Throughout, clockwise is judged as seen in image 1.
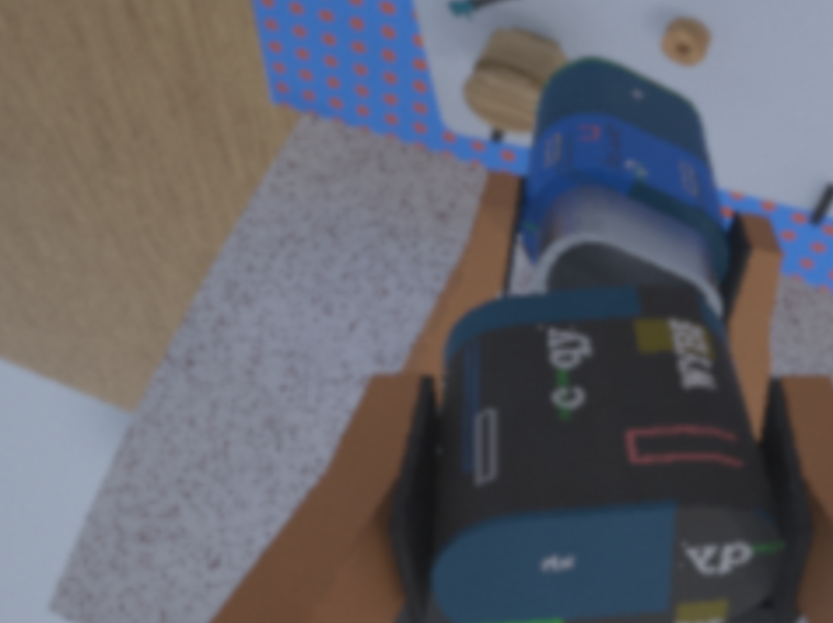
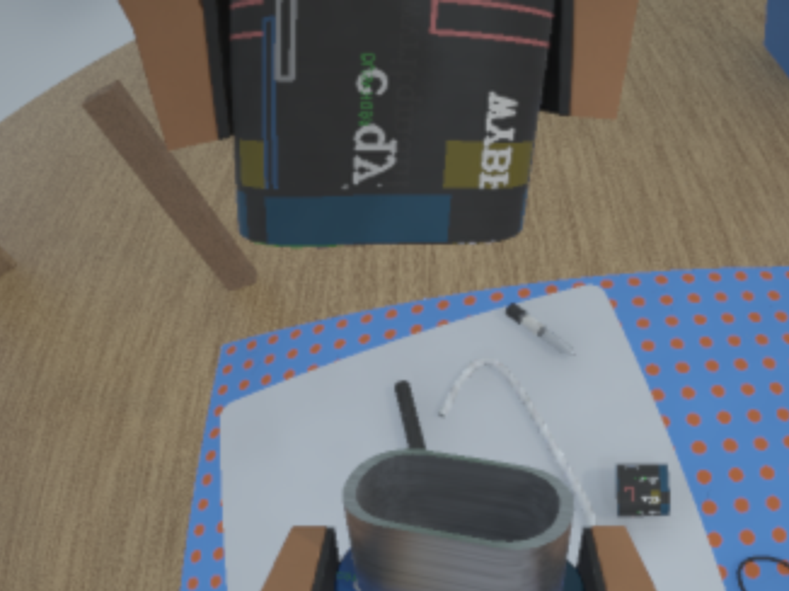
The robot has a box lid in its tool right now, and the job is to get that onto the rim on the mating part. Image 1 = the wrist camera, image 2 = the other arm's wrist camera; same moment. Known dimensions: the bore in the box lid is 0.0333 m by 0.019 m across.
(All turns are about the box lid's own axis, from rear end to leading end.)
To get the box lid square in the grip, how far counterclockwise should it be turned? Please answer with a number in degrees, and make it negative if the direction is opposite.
-1
